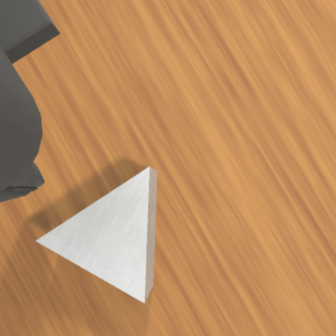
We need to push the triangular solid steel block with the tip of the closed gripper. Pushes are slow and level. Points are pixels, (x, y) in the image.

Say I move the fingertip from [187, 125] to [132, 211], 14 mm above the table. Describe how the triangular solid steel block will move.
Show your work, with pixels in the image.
In the image, it goes mostly down.
The center of mass is at [117, 232].
The push's line passes through the center of mass.
Pushing down, through the center of mass, slides it with almost no turn.
Answer: It slides along with almost no turn.
